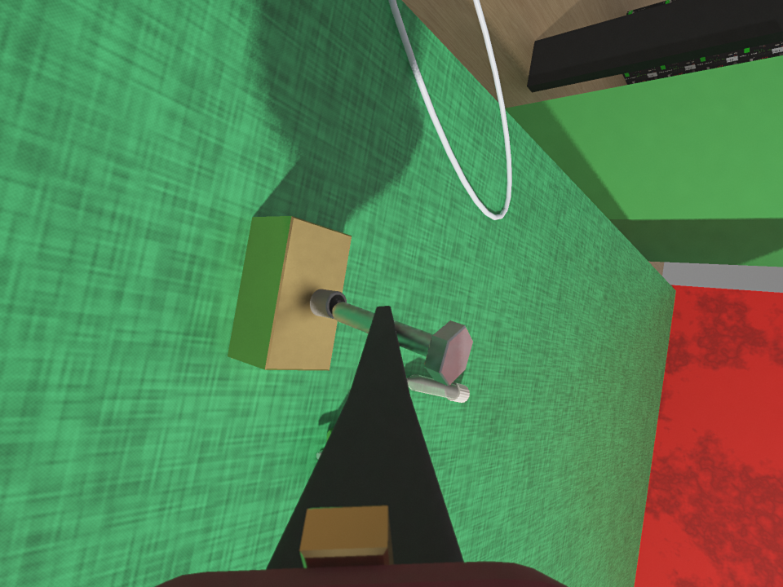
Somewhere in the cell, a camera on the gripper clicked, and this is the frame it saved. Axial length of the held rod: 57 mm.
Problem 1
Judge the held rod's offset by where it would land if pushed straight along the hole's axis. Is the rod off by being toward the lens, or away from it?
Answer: Toward the lens, 6.4 mm.
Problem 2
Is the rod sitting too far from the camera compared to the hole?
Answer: No
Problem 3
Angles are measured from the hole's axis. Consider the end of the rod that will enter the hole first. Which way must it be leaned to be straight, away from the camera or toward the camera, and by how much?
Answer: Away from the camera, 6°
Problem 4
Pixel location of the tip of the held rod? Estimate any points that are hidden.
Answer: (335, 309)
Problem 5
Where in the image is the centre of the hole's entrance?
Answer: (337, 305)
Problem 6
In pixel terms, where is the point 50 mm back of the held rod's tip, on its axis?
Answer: (440, 349)
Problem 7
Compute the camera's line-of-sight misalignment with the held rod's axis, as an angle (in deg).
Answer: 49°
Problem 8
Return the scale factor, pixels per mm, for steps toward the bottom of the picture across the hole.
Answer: 2.4
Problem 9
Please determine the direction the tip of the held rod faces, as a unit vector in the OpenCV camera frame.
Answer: [-0.78, -0.25, 0.57]
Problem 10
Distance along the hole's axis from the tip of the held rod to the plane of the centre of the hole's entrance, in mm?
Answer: 6.4 mm
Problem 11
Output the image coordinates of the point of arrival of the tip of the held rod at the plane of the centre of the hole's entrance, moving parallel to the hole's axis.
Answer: (324, 307)
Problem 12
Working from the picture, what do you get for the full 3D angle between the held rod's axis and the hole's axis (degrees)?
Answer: 10°
